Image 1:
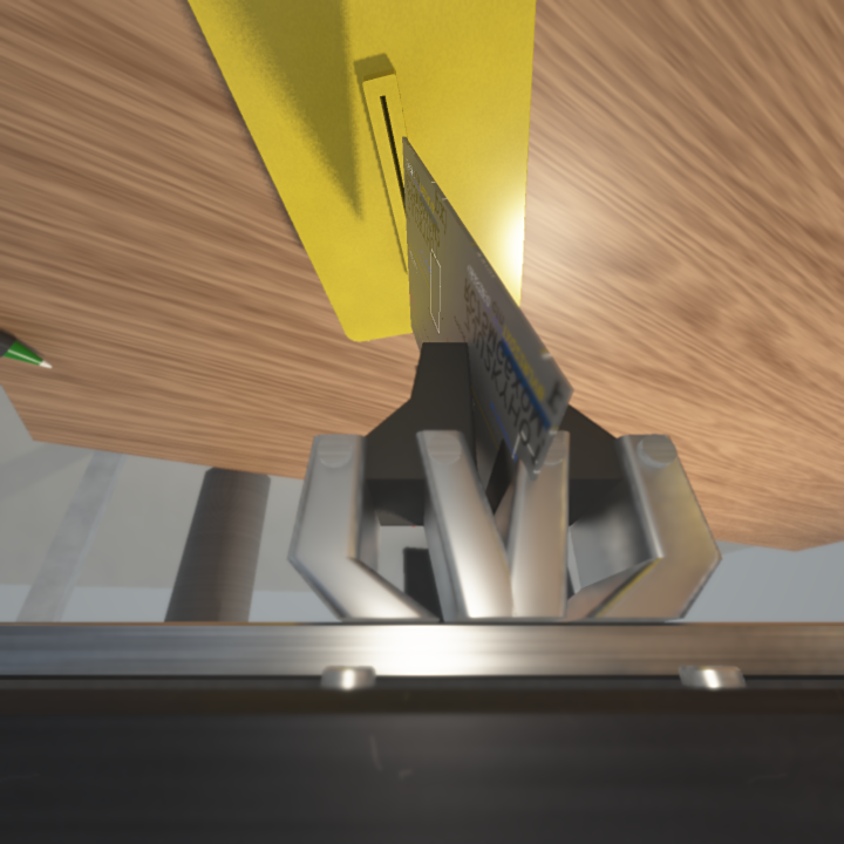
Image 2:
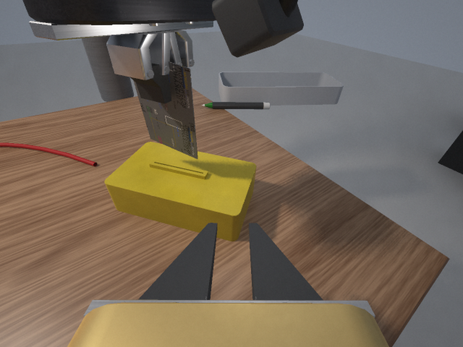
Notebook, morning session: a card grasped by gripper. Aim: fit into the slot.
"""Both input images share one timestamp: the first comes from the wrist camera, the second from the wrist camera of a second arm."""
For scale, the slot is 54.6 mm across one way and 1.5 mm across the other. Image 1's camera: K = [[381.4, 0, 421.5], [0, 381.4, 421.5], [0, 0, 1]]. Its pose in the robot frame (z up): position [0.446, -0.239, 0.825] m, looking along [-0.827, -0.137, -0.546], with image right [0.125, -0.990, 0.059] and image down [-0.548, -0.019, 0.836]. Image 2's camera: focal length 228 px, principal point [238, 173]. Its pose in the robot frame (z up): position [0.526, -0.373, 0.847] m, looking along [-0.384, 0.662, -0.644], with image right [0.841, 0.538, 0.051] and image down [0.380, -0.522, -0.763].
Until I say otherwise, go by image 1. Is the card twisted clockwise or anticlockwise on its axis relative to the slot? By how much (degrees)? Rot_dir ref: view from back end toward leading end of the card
10° clockwise
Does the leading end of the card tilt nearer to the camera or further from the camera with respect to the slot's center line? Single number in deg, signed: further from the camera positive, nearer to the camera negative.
6
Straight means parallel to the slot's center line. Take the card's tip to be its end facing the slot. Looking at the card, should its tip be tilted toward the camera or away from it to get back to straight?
toward
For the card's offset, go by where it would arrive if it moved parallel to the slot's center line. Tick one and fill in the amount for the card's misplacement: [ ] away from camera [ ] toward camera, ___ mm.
Away from camera, 1.9 mm
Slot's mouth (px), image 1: [404, 201]
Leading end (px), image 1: [408, 248]
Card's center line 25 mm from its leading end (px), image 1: [428, 295]
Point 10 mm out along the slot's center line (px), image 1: [405, 218]
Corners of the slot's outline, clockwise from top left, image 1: [380, 100], [385, 99], [421, 271], [417, 272]
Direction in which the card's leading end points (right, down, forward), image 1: [-0.22, -0.75, 0.62]
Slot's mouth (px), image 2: [178, 167]
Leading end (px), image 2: [173, 148]
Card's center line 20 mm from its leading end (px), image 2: [170, 132]
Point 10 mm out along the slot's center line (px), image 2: [177, 159]
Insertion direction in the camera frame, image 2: [-0.05, 0.76, 0.64]
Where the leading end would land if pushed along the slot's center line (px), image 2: [176, 167]
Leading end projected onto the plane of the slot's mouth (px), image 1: [405, 207]
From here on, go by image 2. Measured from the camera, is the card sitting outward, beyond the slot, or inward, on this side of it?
Outward
